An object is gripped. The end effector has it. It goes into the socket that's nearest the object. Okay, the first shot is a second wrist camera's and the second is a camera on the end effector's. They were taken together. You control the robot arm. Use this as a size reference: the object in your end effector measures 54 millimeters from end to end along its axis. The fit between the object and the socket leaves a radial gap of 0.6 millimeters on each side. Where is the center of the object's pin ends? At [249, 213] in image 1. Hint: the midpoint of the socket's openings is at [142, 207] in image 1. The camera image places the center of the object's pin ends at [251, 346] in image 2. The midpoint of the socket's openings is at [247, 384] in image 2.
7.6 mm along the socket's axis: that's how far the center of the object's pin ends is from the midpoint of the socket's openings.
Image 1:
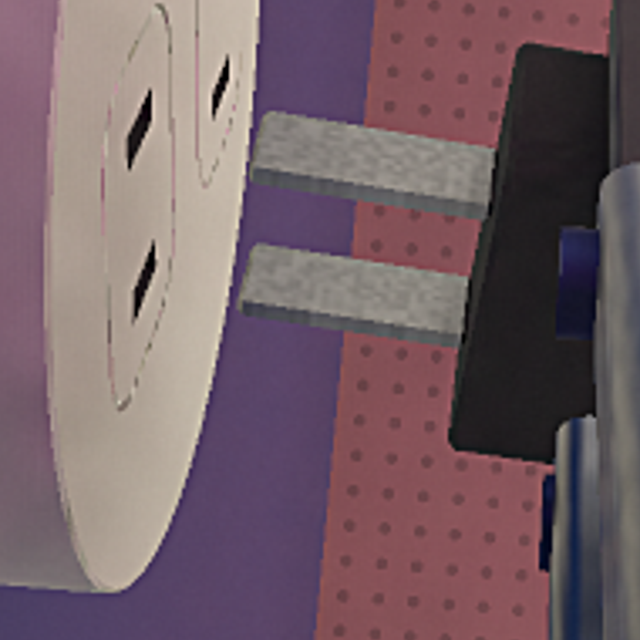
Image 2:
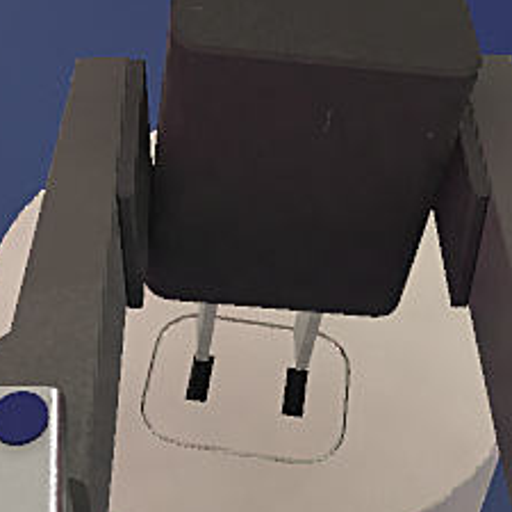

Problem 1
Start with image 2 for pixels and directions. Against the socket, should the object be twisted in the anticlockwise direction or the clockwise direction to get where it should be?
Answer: clockwise

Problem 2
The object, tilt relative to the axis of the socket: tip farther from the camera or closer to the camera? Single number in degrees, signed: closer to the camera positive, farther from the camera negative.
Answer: 0

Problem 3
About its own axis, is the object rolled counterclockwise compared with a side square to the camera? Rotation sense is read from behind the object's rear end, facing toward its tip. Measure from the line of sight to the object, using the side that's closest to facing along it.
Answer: Yes

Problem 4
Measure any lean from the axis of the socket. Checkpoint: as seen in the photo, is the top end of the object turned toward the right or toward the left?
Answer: right

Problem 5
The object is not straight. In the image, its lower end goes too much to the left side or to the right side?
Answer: left
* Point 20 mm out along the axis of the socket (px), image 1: [421, 233]
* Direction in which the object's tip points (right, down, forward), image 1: [-0.98, -0.16, -0.10]
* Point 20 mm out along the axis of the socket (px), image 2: [255, 284]
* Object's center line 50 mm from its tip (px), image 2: [319, 38]
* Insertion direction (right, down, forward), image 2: [-0.02, 0.76, 0.65]
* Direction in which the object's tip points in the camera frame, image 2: [-0.11, 0.75, 0.66]
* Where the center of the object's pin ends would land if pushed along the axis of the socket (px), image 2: [247, 381]
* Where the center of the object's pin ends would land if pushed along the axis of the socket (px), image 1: [143, 204]

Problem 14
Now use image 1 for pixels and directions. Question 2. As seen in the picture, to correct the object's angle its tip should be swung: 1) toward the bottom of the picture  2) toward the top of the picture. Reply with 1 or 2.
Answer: 1

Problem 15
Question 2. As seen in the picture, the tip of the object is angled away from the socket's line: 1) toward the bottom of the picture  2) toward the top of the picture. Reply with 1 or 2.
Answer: 2
